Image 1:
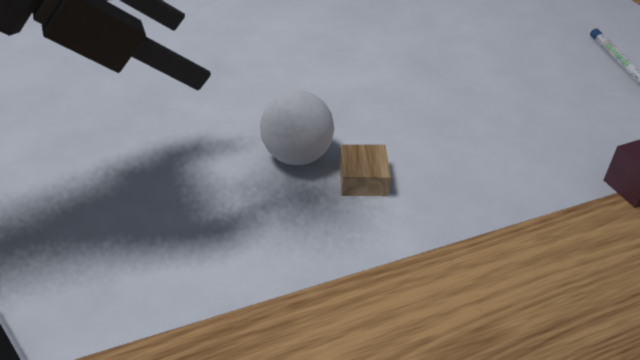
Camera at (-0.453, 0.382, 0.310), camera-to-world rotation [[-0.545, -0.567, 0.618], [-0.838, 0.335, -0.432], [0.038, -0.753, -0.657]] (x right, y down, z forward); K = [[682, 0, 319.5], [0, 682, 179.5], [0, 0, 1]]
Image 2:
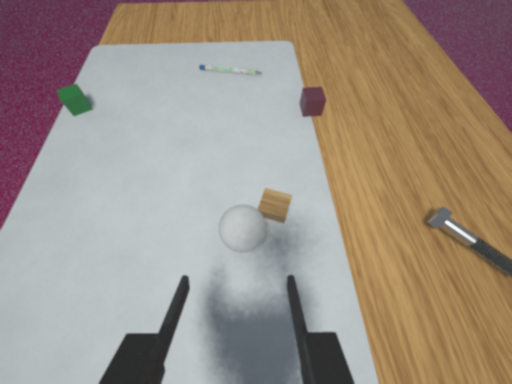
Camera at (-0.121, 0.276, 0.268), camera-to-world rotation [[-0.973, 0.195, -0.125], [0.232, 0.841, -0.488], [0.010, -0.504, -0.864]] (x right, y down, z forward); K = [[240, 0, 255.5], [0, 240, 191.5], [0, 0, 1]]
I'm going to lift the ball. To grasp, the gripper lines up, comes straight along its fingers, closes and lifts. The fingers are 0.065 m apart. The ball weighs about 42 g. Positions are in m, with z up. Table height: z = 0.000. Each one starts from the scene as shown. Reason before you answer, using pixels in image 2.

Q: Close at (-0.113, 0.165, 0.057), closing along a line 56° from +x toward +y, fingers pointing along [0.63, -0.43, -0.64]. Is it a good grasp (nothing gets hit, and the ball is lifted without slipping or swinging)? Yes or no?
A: Open fingertips: (204, 237) and (233, 181)
Their height above the table: 0.057 m
Way in: clear.
Between the pads: nothing. They close 0.007 m to the side of it.
Answer: No

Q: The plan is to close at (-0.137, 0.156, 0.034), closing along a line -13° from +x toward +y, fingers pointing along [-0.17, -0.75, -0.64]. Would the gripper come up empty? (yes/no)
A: Open fingertips: (212, 204) and (272, 204)
Their height above the table: 0.034 m
Way in: clear.
The fingers overlap it by 0.033 m from their tips.
They meet a corner or a slope.
That's too steep for friction to hold.
Answer: yes

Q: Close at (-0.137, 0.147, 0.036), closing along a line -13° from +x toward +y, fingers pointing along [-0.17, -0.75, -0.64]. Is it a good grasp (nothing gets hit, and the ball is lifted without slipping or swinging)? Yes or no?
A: Open fingertips: (211, 197) and (270, 197)
Their height above the table: 0.036 m
Way in: clear.
The fingers overlap it by 0.031 m from their tips.
They meet a corner or a slope.
That's too steep for friction to hold.
Answer: No

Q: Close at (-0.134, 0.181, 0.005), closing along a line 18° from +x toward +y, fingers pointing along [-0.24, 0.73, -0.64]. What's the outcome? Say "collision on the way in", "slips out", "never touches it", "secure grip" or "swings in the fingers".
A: Open fingertips: (220, 250) and (269, 222)
Their height above the table: 0.005 m
Way in: a finger hits the block at (260, 201).
Answer: collision on the way in
